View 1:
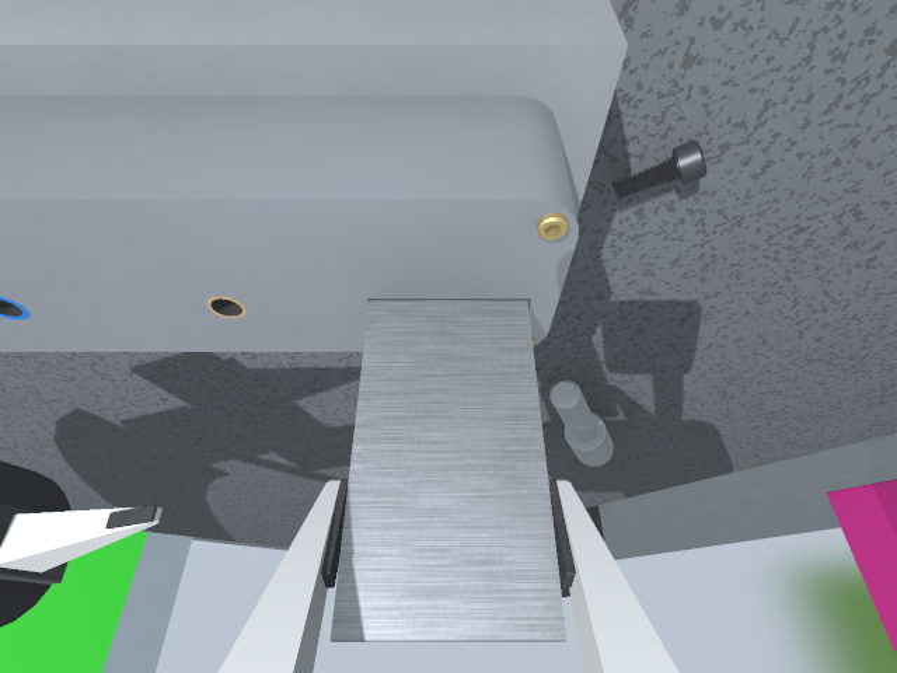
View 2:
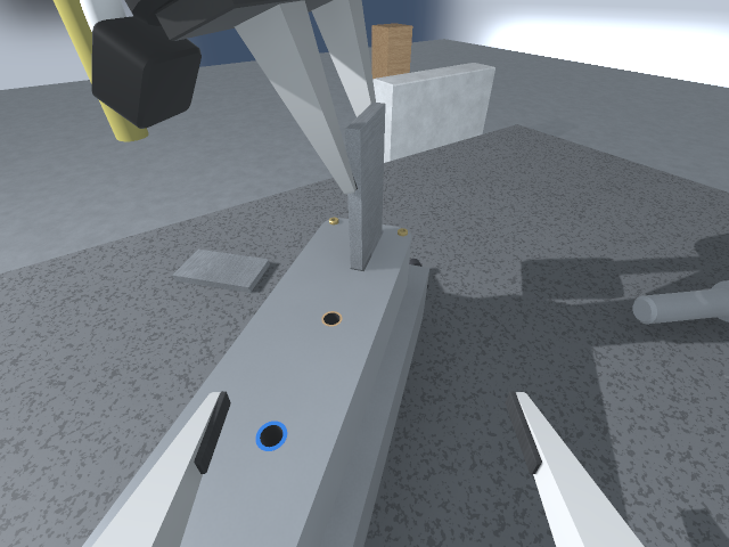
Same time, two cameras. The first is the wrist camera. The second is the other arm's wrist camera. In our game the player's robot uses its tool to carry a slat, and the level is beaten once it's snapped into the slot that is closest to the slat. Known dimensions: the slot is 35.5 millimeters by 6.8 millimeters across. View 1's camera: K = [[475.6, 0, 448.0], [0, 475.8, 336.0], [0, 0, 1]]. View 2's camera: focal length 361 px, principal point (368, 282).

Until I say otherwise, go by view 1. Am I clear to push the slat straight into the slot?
Yes. It's lined up and straight, so push it straight in.
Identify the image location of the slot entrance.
(449, 307)
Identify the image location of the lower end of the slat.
(448, 307)
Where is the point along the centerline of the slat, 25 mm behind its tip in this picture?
(448, 411)
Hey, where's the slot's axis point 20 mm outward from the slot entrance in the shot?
(449, 388)
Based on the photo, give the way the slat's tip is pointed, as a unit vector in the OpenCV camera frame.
[0.00, -0.84, 0.55]
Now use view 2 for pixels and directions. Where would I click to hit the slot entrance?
(368, 248)
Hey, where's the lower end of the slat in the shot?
(367, 248)
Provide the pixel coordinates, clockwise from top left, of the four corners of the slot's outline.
(371, 228), (383, 230), (364, 271), (349, 268)
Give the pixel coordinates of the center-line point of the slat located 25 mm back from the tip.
(367, 202)
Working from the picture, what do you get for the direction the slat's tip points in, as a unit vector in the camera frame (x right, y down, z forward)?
[0.00, 0.75, 0.66]
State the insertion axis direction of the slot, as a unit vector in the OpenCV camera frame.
[0.00, 0.75, 0.66]
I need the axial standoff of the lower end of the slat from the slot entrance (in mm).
0.2
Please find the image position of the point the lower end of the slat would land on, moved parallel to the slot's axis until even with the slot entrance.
(367, 248)
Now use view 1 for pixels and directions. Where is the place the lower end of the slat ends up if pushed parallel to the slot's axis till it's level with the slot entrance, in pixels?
(448, 306)
